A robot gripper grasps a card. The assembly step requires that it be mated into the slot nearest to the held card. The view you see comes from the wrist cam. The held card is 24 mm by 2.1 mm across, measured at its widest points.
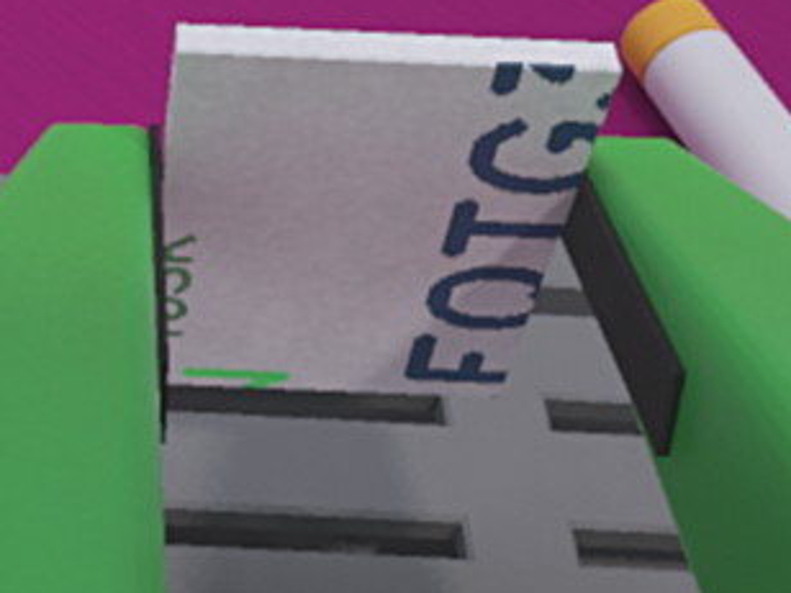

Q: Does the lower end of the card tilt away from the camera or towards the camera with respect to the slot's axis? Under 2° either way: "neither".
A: neither
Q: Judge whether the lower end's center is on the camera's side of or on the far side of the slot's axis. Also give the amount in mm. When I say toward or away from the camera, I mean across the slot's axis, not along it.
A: far side, 0.2 mm
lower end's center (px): [319, 377]
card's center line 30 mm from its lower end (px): [392, 71]
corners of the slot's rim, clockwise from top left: [136, 503], [463, 519], [469, 557], [135, 540]
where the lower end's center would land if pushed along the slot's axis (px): [281, 520]
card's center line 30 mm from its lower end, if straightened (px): [401, 65]
